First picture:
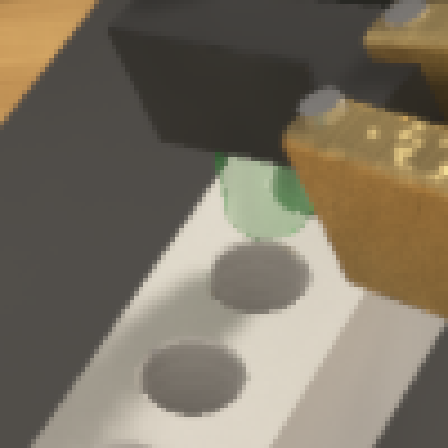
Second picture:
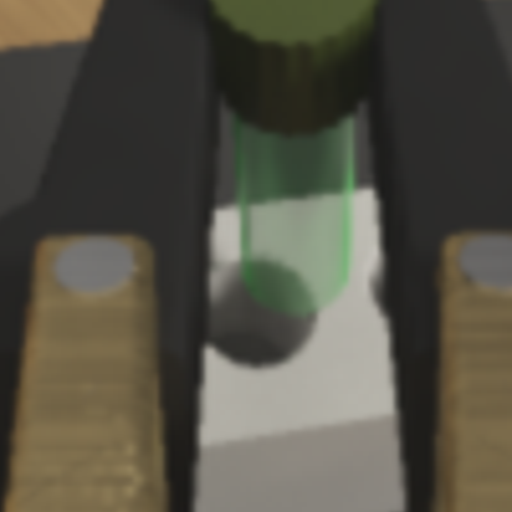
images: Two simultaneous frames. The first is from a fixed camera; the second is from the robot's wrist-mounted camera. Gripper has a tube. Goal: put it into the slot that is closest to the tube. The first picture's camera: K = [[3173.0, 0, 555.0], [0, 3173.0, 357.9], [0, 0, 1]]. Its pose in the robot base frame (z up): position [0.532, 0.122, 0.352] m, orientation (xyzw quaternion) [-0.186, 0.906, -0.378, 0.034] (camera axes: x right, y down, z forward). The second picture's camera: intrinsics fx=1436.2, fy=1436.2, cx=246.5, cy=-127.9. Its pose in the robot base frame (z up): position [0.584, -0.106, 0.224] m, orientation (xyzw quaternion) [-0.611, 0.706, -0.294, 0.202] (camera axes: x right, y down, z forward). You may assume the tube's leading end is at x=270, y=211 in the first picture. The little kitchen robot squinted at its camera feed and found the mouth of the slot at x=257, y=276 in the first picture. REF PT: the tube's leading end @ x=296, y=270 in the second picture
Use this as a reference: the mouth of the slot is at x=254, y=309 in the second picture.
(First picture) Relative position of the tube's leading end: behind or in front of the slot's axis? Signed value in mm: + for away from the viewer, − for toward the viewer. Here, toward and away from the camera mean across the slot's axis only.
+3
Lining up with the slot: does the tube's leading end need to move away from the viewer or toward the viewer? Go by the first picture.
toward
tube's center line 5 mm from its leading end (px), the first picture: x=265, y=182
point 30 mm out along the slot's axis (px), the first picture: x=260, y=86
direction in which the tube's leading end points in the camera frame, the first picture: [0.05, 0.66, 0.75]
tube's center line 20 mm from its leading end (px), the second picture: x=294, y=152
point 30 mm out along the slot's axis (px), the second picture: x=280, y=159
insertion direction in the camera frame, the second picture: [-0.07, 0.66, 0.75]
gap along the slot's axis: 8 mm
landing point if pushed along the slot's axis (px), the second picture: x=288, y=303
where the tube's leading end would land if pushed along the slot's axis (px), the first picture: x=269, y=256
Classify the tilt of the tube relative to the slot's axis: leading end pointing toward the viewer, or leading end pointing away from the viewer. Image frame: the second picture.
toward
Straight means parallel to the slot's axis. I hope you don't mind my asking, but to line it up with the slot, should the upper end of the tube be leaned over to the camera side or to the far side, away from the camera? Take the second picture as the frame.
Camera side
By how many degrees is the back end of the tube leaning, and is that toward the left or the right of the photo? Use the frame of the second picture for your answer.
7°, toward the left.
